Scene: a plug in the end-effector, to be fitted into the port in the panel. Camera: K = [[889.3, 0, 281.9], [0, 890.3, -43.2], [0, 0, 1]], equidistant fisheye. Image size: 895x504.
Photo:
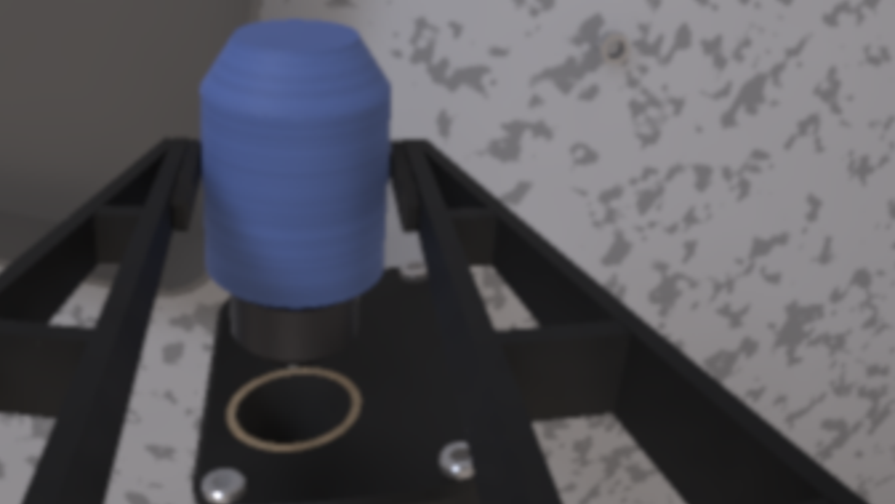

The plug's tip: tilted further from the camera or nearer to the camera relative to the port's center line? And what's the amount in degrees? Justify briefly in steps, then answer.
If it were straight, the plug would be seen about 56° from end-on
It's seen about 56° from end-on
Its rear end leans 56 - 56 = 0°
So: 0°
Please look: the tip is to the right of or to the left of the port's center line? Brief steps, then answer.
Tip at [294, 340], port at [293, 407]
Gap along the axis ≈ 14.9 mm
Pushed straight in, it lands at [306, 415]
Its miss has a component of 11.8 px to the right
Scale that way ≈ 6.36 px/mm
Offset = 11.8 / 6.36 = 1.9 mm
So: right
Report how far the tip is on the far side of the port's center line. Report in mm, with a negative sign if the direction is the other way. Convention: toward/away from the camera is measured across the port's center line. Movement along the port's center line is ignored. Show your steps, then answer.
Tip at [294, 340], port at [293, 407]
Gap along the axis ≈ 14.9 mm
Pushed straight in, it lands at [306, 415]
Its miss has a component of 10.4 px nearer to the camera
Scale that way ≈ 3.79 px/mm
Offset = 10.4 / 3.79 = 2.7 mm
So: -2.7
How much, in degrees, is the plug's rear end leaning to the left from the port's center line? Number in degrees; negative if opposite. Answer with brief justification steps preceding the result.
Tip at [294, 340]
30 mm back along its center line: [295, 158]
If it were straight, that would be at [265, 159]
The difference has a component of 30.5 px to the right
At about 7.36 px/mm, that's 30.5 / 7.36 = 4.1 mm
Its rear end leans asin(4.1 / 30) = 8° that way, so its tip points to the left
So: -8
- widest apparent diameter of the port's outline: 119 px
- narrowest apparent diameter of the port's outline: 71 px
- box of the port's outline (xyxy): [234, 373, 352, 445]
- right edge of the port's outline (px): [352, 397]
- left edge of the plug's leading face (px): [250, 342]
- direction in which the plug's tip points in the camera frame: [0.00, 0.99, 0.17]
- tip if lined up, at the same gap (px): [280, 333]
